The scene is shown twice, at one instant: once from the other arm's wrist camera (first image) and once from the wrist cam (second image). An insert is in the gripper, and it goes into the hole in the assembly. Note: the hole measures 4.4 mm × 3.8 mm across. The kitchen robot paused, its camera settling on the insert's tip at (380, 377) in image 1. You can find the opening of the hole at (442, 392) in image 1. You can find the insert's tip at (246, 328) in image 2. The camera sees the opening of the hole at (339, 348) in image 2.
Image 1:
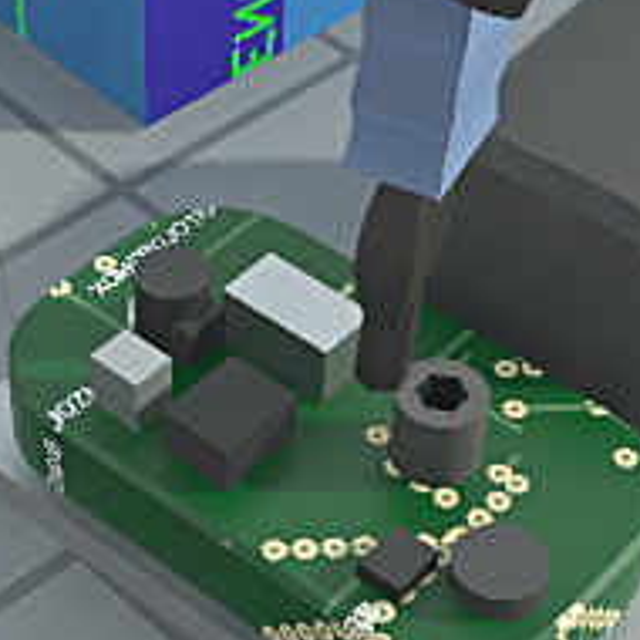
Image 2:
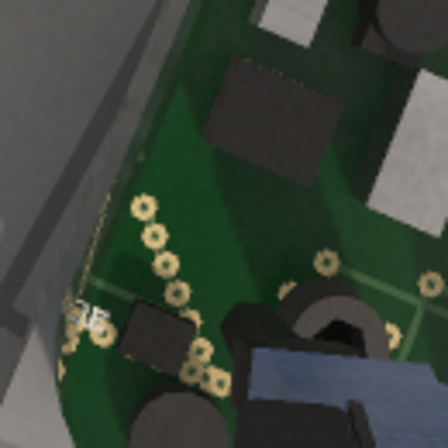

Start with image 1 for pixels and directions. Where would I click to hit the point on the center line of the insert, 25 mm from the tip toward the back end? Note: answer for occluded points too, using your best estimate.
(430, 77)
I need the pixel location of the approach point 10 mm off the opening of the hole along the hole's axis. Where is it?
(455, 298)
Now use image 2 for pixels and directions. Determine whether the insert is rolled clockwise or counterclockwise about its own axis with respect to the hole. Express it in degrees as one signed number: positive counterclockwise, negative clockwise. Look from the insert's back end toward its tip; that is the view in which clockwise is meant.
+15.8
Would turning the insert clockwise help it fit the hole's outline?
Yes.
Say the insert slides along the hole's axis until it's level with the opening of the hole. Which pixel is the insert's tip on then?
(229, 302)
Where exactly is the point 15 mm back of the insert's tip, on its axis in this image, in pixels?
(309, 391)
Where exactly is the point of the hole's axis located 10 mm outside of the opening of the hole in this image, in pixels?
(369, 383)
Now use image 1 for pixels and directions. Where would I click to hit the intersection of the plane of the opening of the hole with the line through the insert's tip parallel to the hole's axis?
(372, 455)
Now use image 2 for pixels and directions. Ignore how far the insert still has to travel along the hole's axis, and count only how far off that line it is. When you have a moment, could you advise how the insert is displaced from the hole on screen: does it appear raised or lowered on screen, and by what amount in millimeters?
Raised, 3 mm
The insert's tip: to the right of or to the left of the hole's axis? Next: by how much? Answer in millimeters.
Left, 8 mm
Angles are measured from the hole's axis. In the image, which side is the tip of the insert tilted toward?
Left
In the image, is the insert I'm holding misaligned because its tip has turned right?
No
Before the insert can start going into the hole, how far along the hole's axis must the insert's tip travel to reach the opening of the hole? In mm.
8 mm
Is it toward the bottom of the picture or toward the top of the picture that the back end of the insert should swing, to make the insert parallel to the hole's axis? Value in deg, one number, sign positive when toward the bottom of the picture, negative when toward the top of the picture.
-1.7
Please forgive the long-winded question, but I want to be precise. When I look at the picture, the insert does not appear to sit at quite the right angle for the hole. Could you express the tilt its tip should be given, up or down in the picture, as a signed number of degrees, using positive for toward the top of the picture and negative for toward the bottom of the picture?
-1.7°
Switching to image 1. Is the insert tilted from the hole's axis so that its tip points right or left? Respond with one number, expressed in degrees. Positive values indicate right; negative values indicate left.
-2.7
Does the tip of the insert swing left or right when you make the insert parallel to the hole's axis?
Right
